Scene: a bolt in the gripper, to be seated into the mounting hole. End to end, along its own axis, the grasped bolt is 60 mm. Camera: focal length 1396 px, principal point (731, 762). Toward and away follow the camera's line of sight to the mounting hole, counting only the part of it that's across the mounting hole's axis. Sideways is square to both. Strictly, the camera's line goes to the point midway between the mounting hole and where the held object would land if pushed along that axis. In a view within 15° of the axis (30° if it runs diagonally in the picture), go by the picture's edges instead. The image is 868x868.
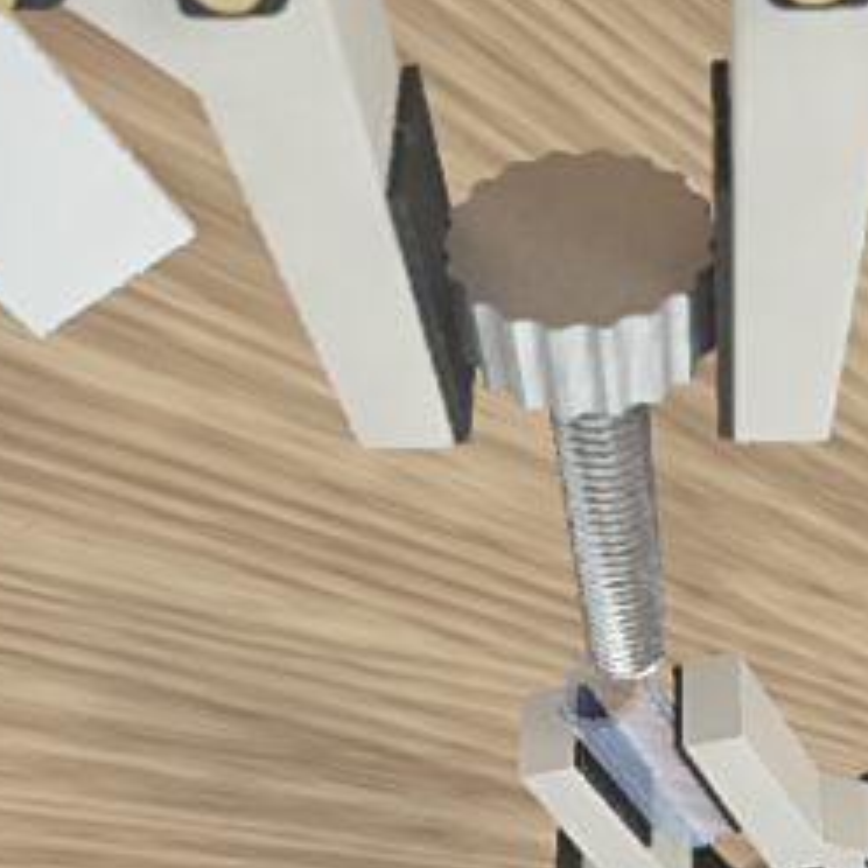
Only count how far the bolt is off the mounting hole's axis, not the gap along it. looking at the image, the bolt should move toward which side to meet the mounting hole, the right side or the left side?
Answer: the left side
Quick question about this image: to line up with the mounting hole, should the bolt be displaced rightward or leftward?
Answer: It should be displaced leftward.
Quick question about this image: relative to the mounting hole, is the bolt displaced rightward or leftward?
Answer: It's displaced rightward.
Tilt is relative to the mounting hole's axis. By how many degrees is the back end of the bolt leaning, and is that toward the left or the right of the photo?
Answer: 16°, toward the right.
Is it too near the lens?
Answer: Yes
